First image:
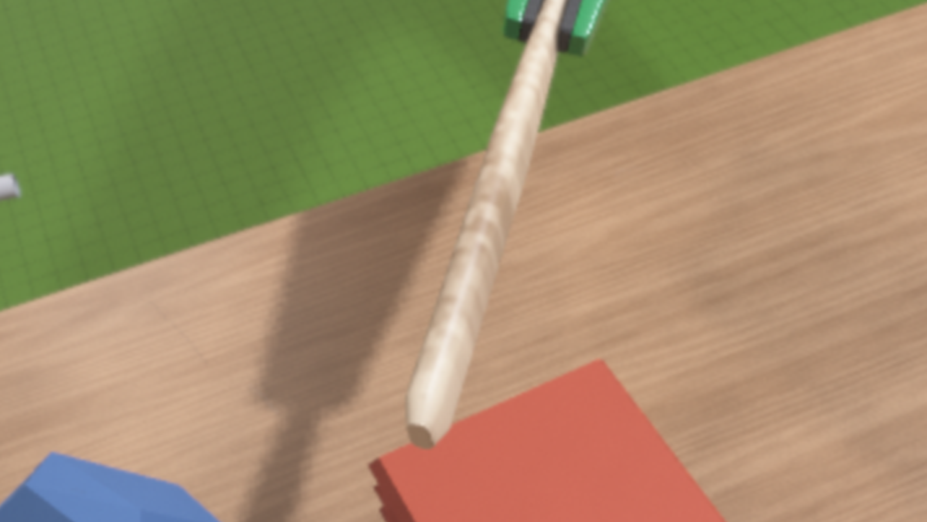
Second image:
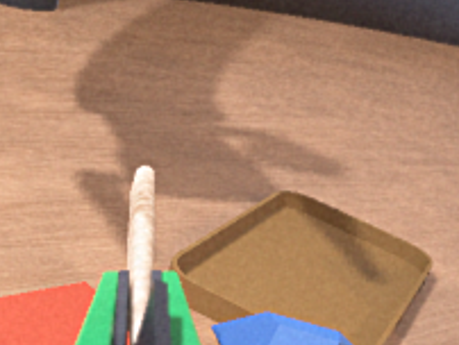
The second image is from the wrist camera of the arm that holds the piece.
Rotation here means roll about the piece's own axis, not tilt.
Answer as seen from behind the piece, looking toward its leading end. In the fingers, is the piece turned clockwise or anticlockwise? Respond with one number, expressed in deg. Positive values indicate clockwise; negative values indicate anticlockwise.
15.8
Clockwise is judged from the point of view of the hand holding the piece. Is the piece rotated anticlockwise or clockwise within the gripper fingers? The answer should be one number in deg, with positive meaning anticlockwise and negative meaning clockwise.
-15.8
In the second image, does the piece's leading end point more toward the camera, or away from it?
Away
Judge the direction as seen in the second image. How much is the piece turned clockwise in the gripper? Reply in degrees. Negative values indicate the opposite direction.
15.8
